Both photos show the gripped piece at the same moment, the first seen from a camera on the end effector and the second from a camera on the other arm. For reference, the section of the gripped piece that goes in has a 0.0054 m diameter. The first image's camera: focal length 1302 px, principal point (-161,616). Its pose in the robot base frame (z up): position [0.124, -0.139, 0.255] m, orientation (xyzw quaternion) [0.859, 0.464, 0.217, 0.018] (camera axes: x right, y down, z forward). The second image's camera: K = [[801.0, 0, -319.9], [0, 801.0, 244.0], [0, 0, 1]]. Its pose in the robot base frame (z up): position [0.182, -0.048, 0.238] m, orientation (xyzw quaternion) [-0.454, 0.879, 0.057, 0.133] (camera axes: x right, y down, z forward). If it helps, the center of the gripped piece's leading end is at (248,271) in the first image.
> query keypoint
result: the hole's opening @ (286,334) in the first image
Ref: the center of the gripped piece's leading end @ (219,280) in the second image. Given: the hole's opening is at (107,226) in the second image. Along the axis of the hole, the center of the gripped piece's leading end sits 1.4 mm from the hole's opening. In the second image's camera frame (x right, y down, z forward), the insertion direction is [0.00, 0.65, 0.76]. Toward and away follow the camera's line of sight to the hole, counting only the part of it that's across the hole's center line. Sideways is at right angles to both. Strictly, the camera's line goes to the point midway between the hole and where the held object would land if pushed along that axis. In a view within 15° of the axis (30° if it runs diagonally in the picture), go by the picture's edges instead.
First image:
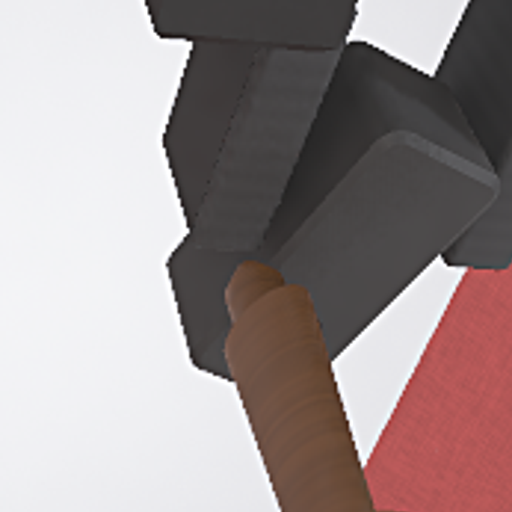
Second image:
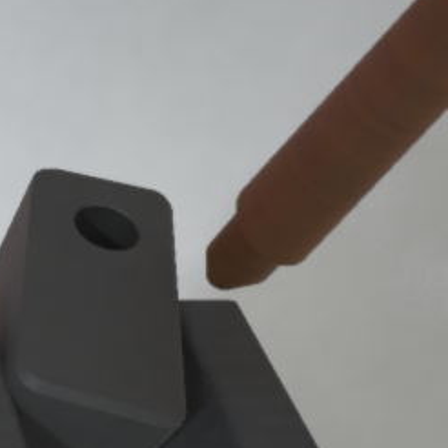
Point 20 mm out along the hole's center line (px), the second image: (203,67)

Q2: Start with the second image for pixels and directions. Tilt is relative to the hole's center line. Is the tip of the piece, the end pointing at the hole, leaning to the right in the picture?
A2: No

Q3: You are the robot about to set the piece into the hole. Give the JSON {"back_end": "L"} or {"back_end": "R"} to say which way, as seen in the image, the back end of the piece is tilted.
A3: {"back_end": "R"}
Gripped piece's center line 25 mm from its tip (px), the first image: (308,452)
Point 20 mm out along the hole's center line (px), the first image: (335,478)
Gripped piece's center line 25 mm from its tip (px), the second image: (413,71)

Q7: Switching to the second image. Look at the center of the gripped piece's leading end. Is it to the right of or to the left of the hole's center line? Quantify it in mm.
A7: Right, 11 mm

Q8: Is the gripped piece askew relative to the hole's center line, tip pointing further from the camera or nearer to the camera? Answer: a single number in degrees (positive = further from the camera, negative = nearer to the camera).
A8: 1
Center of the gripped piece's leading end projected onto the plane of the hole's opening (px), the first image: (245,261)

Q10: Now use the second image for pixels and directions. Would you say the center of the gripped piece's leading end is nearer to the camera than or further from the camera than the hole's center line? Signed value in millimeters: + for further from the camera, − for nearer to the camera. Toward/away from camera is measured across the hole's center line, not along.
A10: -1
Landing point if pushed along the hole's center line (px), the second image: (211,289)

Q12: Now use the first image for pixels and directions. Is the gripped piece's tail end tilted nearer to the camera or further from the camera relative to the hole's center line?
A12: Nearer

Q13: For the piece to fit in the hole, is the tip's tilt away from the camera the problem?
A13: Yes

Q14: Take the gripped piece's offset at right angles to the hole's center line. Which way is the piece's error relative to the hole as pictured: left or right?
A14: Left

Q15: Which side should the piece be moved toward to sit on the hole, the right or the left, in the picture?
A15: right
